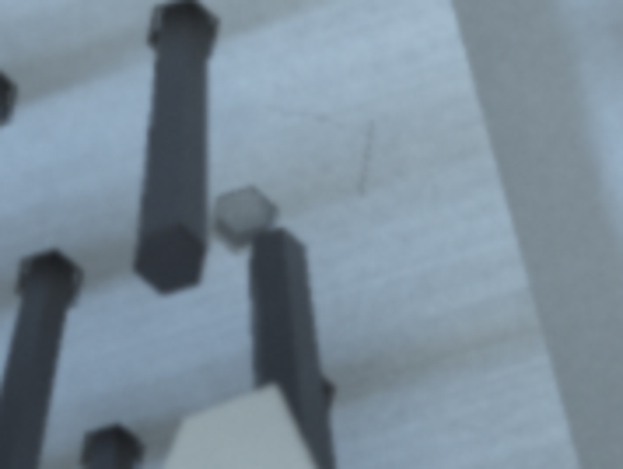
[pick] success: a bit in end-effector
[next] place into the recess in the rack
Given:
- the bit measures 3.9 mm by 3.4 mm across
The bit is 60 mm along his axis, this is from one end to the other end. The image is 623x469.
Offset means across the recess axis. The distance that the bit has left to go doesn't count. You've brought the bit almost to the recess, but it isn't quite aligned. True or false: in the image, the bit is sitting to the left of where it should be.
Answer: False
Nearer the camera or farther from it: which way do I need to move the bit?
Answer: Farther from it.
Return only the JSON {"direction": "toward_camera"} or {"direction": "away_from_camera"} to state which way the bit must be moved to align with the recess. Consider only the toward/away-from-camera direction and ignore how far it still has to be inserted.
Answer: {"direction": "away_from_camera"}
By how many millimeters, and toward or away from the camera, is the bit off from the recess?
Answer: 4 mm toward the camera.
